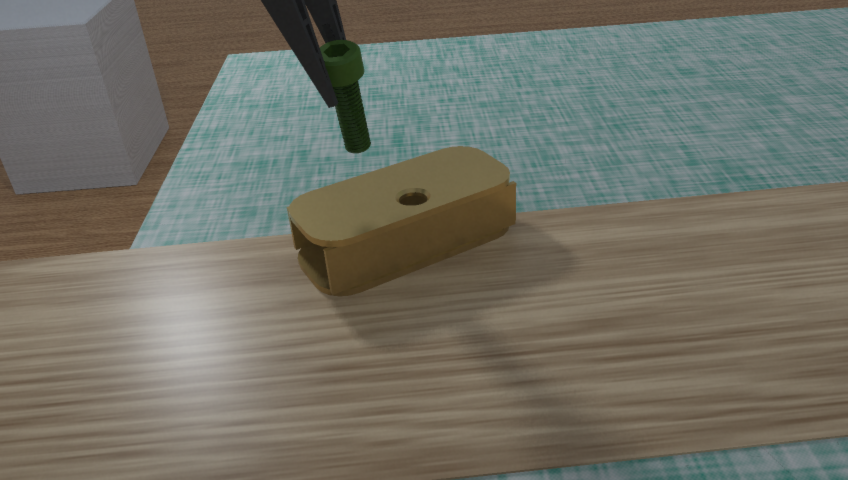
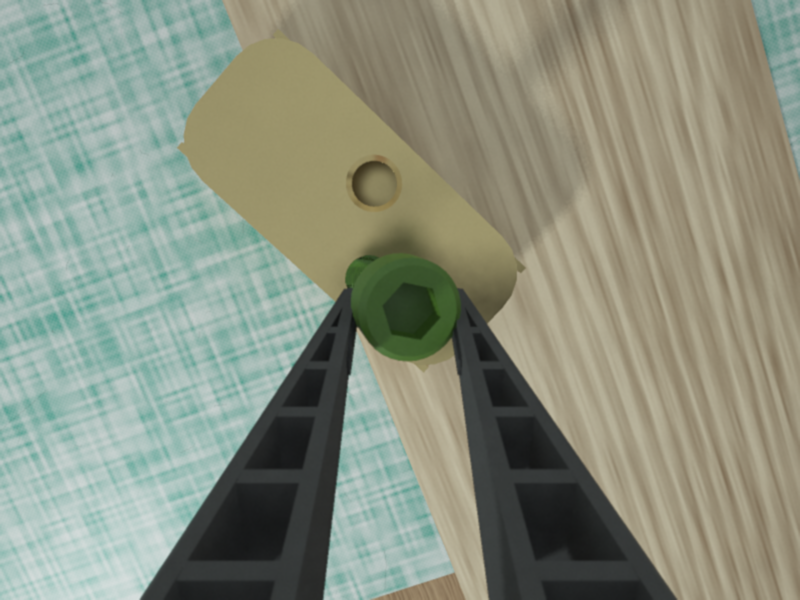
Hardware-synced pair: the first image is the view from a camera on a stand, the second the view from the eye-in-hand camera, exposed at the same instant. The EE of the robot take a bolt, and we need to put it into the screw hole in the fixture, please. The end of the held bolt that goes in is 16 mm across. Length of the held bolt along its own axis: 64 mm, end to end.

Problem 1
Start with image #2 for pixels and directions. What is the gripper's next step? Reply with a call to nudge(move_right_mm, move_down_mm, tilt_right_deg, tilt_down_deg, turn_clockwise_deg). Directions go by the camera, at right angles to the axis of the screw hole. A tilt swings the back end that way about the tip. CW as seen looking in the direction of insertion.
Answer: nudge(1.0, -32.0, -12, 0, 0)

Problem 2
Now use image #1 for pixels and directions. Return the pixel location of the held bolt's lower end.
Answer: [358, 145]

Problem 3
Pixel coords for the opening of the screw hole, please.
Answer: [412, 196]

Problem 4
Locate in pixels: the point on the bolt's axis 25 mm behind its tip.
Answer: [350, 110]

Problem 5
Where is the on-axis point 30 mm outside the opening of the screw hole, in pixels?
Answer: [409, 151]

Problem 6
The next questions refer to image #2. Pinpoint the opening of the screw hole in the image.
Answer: [374, 183]

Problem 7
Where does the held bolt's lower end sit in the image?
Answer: [367, 278]

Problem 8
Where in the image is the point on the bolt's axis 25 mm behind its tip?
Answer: [381, 288]

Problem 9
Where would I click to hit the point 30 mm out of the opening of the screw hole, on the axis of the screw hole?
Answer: [370, 180]

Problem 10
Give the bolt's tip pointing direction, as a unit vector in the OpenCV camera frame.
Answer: [-0.21, -0.16, 0.96]

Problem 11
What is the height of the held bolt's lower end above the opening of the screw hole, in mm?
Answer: 31

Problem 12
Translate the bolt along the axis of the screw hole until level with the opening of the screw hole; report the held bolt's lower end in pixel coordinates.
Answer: [371, 268]

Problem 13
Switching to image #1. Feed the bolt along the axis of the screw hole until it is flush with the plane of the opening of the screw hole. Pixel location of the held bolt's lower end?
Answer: [363, 190]

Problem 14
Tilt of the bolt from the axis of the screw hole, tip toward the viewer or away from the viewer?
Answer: away

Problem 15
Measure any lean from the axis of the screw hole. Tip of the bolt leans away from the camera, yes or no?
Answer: Yes

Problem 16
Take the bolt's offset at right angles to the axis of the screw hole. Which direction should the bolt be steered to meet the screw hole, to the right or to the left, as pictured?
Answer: It should be steered to the right.

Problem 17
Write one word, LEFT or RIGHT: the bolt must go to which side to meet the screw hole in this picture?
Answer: RIGHT
